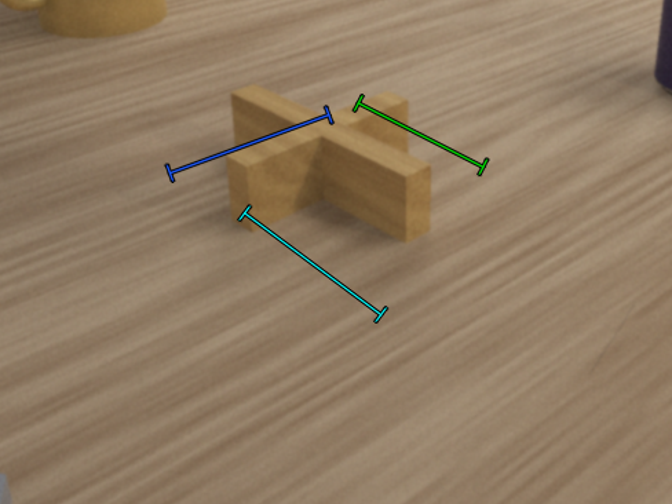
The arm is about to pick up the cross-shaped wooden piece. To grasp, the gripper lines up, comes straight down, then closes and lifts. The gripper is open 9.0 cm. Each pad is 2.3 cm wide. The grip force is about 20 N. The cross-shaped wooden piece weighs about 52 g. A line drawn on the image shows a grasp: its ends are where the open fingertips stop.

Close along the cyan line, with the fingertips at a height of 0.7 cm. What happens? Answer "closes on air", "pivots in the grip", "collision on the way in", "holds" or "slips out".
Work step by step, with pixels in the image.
Open fingertips: (244, 213) and (380, 314)
Way in: a finger hits the cross-shaped wooden piece at (246, 149).
Answer: collision on the way in
